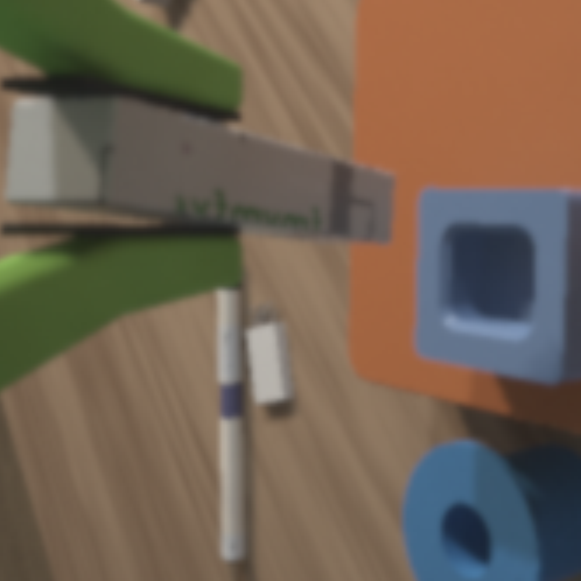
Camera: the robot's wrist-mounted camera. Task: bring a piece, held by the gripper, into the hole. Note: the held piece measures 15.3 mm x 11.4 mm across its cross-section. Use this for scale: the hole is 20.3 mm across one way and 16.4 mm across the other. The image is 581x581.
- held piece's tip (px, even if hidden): (354, 208)
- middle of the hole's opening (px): (485, 279)
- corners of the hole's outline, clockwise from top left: (445, 229), (530, 234), (527, 333), (443, 320)
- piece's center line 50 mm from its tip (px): (111, 160)
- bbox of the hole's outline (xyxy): [443, 229, 530, 333]
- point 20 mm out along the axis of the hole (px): (395, 284)
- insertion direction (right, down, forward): [0.69, 0.00, 0.73]
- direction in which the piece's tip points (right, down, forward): [0.40, 0.09, 0.91]
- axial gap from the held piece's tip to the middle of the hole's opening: 21 mm
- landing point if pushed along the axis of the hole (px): (446, 210)
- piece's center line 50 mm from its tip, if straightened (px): (28, 201)
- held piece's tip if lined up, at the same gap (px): (392, 284)

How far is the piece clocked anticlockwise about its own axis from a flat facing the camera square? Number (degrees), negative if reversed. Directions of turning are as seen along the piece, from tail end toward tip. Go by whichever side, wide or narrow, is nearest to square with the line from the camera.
9.2

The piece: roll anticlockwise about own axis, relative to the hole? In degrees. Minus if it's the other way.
2.2

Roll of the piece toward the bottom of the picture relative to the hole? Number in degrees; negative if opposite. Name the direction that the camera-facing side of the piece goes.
-2.2

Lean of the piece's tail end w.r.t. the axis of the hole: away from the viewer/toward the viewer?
toward

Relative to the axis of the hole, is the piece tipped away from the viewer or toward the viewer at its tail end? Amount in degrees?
toward, 19.7 degrees

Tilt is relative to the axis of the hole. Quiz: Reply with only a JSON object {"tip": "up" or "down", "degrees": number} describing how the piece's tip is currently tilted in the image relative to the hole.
{"tip": "down", "degrees": 4.5}

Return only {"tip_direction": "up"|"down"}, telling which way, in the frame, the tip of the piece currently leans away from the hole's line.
{"tip_direction": "down"}

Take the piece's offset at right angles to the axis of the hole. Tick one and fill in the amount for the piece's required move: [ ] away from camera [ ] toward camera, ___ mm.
Toward camera, 9 mm

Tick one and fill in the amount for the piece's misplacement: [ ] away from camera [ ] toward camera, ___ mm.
Away from camera, 9 mm

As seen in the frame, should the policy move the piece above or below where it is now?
Below

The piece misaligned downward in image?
No
